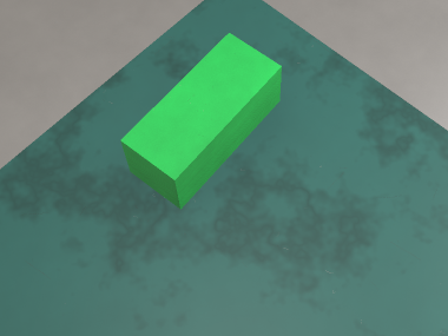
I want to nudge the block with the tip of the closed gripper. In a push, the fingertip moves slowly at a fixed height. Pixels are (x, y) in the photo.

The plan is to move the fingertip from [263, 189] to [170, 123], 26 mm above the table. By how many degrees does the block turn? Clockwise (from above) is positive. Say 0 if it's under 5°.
45
